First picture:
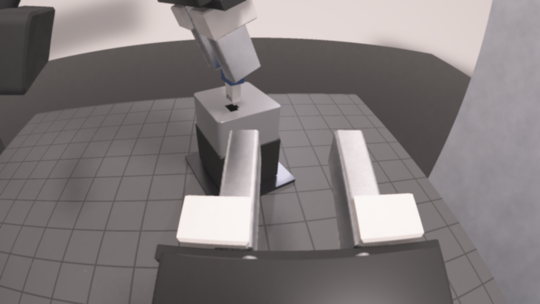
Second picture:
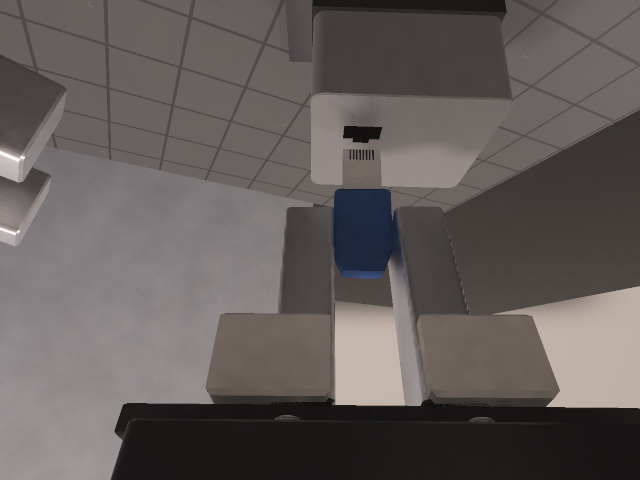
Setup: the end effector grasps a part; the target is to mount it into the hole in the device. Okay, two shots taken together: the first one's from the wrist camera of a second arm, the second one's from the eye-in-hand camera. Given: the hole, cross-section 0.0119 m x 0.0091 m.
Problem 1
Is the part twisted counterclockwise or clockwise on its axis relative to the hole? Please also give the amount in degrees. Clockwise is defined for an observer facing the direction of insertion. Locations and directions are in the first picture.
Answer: 2 degrees counterclockwise
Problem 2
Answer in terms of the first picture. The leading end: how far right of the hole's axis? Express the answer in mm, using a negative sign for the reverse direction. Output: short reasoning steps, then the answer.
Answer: Leading end at [232, 99], hole at [231, 107]
Gap along the axis ≈ 7.1 mm
Pushed straight in, it lands at [233, 107]
Its miss has a component of 1.6 px right
Scale that way ≈ 1.29 px/mm
Offset = 1.6 / 1.29 = 1.2 mm
Final answer: 1.2
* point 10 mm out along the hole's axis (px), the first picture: [231, 96]
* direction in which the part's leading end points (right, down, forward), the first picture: [-0.05, 0.80, 0.60]
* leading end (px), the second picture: [360, 154]
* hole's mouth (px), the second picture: [362, 132]
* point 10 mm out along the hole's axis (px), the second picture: [362, 160]
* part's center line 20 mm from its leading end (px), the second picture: [361, 212]
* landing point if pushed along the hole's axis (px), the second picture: [360, 134]
